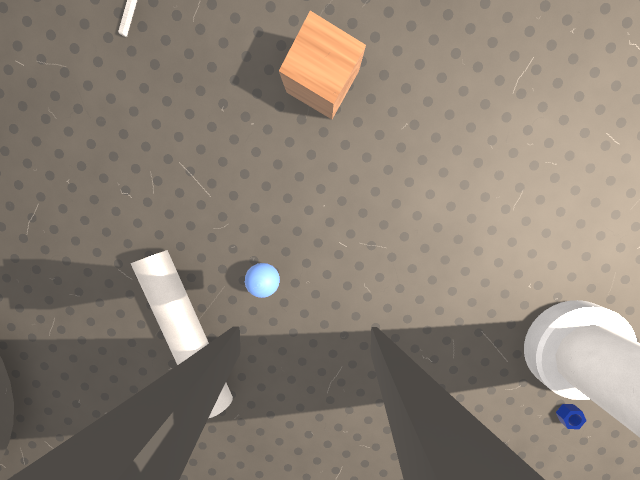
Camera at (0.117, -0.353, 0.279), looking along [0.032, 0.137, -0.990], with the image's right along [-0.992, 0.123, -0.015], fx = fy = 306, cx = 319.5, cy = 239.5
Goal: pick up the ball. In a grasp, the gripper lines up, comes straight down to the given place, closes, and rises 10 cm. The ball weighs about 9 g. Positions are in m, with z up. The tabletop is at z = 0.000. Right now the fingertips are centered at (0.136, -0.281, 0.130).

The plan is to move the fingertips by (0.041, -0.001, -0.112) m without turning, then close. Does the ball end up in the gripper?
Yes.

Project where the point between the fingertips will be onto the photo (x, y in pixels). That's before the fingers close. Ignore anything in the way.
(267, 285)

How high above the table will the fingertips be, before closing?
0.018 m

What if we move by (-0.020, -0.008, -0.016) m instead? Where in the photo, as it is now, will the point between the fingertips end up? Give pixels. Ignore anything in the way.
(340, 309)

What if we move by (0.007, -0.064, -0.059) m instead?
(287, 213)
